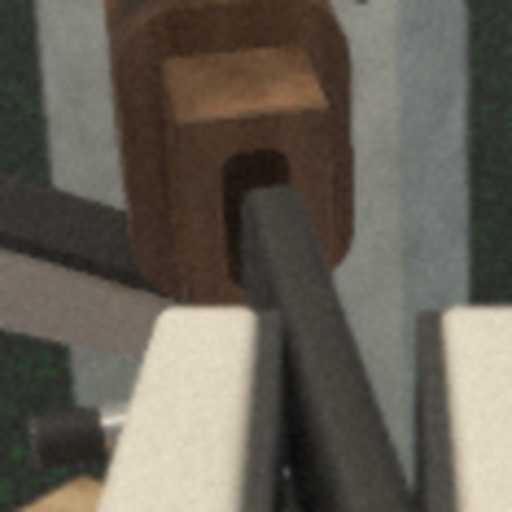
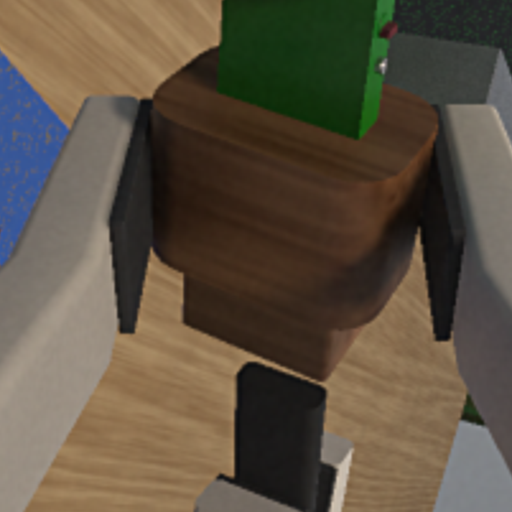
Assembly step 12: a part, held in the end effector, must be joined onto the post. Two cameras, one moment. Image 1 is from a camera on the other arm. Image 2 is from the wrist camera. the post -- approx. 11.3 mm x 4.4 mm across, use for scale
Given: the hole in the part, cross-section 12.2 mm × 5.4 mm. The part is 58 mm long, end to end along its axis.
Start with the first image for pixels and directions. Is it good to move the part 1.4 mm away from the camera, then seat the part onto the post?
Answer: No. That move goes the wrong way. Tilt the part's rear end 2.2 degrees away from the camera, pivoting on its leading end. Shift the part 1.4 mm towards the camera. Then slide it straight on.
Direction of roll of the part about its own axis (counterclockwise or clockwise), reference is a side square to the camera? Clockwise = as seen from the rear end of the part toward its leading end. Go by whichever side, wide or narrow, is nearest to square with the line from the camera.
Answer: counterclockwise
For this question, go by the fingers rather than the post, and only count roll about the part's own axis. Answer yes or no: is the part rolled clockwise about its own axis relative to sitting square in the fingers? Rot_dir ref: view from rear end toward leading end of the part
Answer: yes
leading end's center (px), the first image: [258, 220]
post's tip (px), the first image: [273, 257]
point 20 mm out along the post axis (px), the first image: [238, 146]
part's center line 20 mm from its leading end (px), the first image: [227, 111]
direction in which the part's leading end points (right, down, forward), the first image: [0.18, 0.57, -0.80]
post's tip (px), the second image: [281, 384]
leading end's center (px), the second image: [273, 325]
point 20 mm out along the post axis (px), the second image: [288, 256]
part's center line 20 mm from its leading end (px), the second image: [288, 186]
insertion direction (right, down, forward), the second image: [-0.05, 0.84, 0.55]
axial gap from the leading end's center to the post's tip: 9.1 mm
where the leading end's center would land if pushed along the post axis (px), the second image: [270, 380]
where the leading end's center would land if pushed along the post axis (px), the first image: [275, 275]
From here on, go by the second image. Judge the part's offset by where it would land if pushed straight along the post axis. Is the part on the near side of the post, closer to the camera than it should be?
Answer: No
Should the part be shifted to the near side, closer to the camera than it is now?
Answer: Yes
